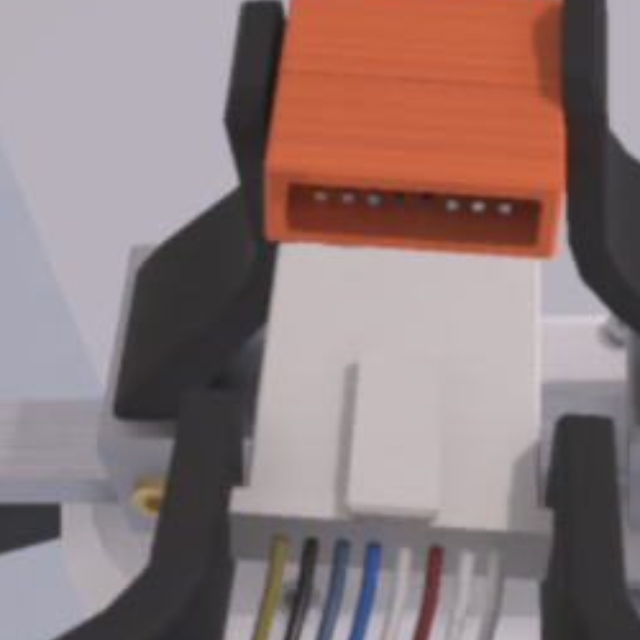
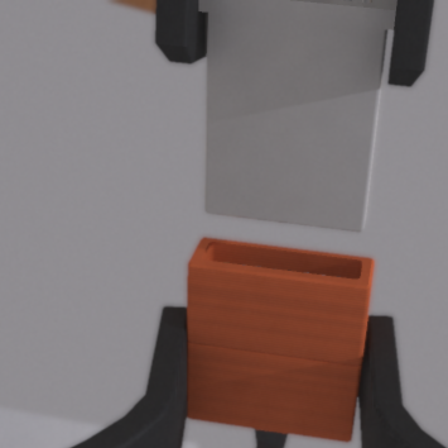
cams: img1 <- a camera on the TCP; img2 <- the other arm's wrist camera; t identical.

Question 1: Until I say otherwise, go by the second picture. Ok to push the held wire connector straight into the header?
Yes. It's lined up and straight, so push it straight in.
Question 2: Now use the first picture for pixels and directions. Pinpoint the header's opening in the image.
(411, 215)
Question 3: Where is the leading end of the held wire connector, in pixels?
(408, 270)
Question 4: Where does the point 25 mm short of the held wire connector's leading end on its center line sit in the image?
(389, 540)
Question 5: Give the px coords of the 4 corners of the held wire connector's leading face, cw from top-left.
(279, 239), (540, 256), (534, 300), (279, 283)
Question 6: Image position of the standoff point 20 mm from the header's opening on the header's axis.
(398, 413)
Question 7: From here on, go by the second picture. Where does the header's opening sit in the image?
(282, 260)
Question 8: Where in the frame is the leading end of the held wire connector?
(285, 215)
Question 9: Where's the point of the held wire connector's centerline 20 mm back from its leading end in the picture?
(296, 47)
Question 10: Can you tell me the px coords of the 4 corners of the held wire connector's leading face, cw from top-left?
(211, 198), (366, 217), (363, 233), (203, 214)
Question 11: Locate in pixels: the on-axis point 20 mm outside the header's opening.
(293, 101)
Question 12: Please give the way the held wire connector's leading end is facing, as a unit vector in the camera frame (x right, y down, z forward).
[-0.05, 0.85, 0.52]
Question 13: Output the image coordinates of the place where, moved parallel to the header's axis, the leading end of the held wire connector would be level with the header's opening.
(282, 260)
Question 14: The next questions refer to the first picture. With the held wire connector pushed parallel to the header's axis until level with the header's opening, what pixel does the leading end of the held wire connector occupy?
(411, 215)
